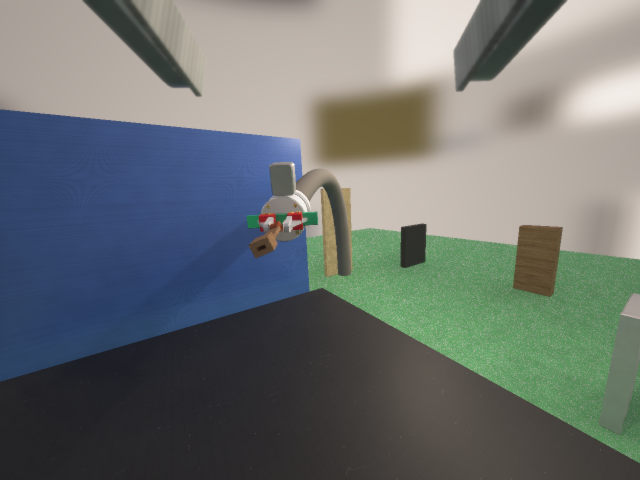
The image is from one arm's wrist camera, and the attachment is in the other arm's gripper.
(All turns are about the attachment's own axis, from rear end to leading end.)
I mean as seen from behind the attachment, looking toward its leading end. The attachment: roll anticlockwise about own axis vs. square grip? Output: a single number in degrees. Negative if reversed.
-20.0

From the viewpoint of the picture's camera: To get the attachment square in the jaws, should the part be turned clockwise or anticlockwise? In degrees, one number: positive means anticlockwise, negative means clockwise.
-20.0
